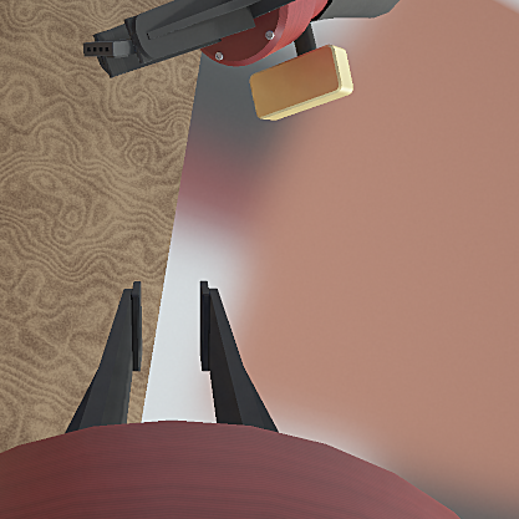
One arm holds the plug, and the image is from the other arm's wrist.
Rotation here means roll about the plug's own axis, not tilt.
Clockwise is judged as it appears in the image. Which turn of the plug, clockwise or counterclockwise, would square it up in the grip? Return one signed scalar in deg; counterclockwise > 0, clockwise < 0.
+19
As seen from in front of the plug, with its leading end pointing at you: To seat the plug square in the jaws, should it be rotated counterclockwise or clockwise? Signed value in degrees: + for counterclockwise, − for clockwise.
+19
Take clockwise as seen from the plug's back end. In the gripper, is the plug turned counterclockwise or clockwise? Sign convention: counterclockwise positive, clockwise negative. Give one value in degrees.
+19
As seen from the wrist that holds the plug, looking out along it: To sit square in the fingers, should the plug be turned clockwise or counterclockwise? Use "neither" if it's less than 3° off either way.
Clockwise
